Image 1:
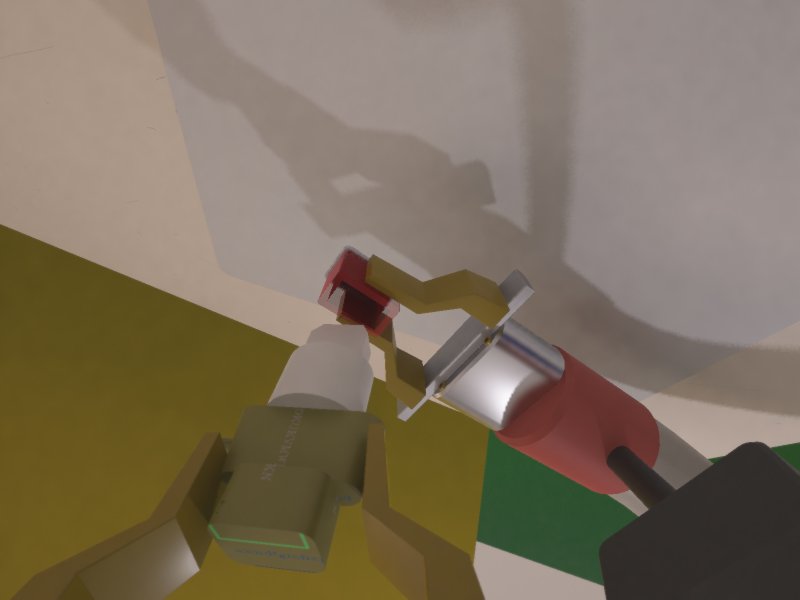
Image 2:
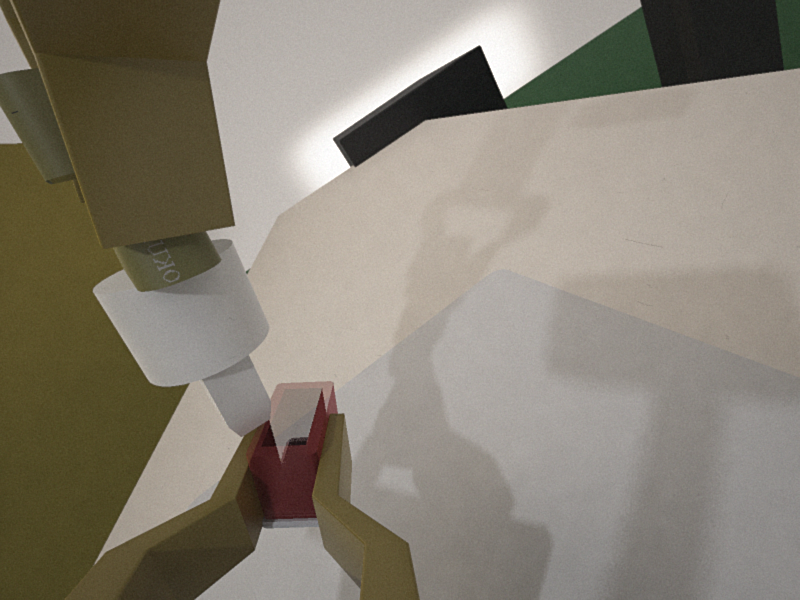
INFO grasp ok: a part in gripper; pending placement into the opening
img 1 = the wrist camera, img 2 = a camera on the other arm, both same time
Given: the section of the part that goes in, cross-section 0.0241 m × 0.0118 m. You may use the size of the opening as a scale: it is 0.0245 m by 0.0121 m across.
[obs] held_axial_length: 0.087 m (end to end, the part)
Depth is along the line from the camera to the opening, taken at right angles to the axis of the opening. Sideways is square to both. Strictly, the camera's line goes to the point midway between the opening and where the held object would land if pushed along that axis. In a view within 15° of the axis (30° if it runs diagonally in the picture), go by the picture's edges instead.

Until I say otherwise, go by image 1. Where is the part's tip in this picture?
[345, 332]

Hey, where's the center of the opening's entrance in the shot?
[359, 306]

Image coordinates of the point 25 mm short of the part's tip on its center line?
[330, 374]

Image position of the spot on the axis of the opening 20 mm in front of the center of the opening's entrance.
[353, 331]

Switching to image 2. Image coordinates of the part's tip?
[245, 414]

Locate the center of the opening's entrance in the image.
[294, 414]

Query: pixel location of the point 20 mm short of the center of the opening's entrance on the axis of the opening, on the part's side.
[282, 357]

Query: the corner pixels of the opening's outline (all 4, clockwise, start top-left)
[284, 389], [322, 387], [305, 445], [260, 446]

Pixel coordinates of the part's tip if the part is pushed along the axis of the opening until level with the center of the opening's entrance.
[247, 420]

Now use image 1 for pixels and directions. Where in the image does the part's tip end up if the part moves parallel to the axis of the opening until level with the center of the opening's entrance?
[345, 329]

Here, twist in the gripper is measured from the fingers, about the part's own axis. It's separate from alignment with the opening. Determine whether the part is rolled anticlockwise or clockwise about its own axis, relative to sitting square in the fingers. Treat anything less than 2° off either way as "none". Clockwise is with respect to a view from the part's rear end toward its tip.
none

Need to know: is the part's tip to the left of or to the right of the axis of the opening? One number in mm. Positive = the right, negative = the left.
-3.4

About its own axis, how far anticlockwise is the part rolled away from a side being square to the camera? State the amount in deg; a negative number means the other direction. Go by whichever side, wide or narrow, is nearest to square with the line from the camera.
23

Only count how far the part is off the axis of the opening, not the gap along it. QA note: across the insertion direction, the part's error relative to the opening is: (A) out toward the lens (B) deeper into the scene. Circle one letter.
B

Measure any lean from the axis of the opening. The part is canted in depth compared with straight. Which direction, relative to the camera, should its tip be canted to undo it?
Away from the camera

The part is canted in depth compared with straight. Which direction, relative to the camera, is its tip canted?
Toward the camera

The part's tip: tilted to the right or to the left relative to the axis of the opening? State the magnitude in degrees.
4° right

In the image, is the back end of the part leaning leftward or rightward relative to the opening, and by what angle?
Leftward, 4°

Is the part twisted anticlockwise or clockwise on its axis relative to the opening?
Anticlockwise
